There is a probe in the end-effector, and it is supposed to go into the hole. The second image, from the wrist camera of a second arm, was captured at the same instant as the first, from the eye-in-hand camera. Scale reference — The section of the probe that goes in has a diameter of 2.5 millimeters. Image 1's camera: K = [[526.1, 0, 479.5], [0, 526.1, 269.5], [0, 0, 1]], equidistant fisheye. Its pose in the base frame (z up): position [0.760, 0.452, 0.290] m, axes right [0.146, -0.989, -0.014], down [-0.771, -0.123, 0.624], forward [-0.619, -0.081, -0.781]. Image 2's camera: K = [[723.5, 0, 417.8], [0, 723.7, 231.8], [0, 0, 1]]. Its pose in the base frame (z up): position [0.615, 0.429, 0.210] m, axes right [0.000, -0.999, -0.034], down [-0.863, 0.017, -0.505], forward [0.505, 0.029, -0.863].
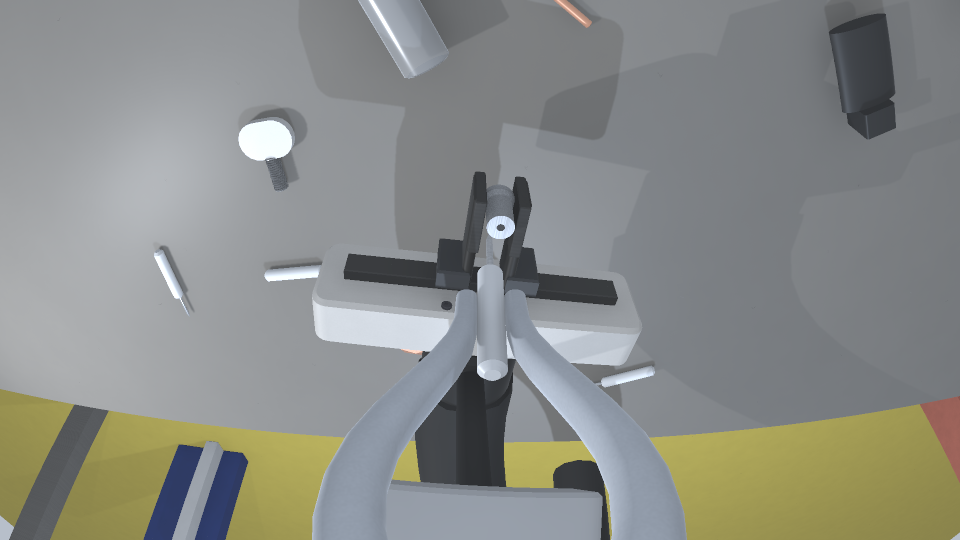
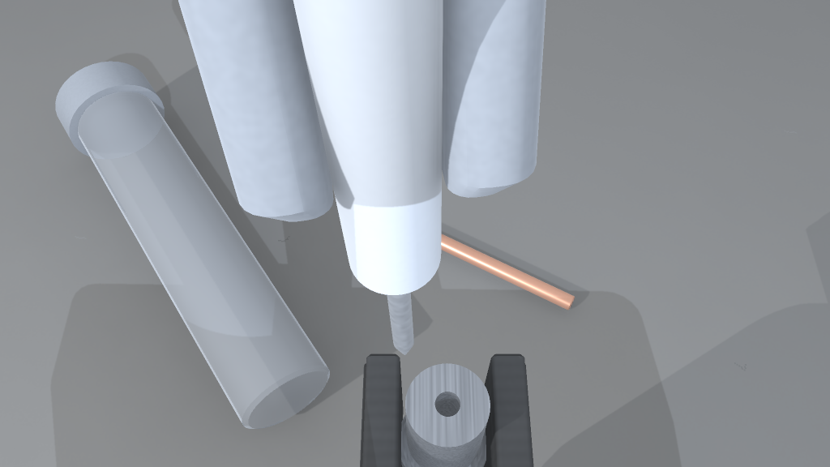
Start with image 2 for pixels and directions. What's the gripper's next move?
Move the probe 5.7 mm right and 2.9 mm towards the camera. Then guide it straight in.
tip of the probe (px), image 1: (489, 234)
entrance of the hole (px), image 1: (500, 227)
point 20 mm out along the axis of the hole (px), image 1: (503, 258)
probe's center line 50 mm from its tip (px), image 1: (491, 325)
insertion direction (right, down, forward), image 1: [-0.02, -0.63, 0.78]
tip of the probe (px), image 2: (404, 353)
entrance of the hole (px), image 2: (447, 404)
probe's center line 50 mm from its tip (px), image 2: (374, 56)
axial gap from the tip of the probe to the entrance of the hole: 10.5 mm
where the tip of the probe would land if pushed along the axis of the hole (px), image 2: (406, 381)
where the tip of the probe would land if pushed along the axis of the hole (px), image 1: (488, 219)
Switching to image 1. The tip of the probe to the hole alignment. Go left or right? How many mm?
right, 4.7 mm
